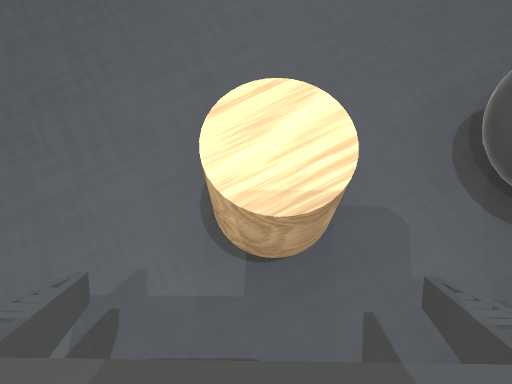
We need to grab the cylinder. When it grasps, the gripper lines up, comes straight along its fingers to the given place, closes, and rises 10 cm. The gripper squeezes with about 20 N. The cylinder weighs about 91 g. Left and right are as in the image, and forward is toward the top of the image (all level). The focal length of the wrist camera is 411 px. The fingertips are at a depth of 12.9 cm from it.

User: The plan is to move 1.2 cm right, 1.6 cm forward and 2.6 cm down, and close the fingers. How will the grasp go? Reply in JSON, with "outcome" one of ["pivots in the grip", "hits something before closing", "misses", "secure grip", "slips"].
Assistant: {"outcome": "misses"}

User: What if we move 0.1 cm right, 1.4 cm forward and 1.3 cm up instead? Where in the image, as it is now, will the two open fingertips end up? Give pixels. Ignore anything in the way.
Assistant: (85, 232) and (434, 237)

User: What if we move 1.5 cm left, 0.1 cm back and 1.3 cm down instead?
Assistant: (59, 297) and (366, 301)
